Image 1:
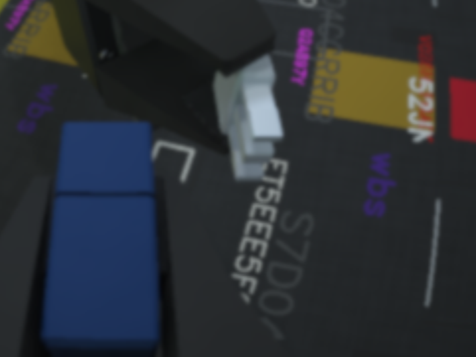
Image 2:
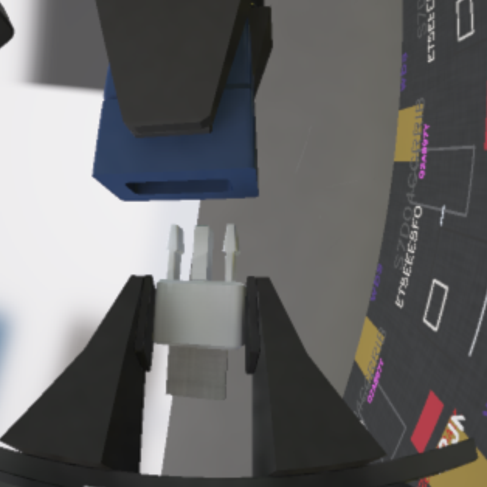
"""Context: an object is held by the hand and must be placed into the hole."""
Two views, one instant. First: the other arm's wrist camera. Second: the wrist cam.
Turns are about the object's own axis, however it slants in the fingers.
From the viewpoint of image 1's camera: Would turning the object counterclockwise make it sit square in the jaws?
Yes
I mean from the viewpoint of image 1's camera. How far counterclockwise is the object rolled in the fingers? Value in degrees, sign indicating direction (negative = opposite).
-12
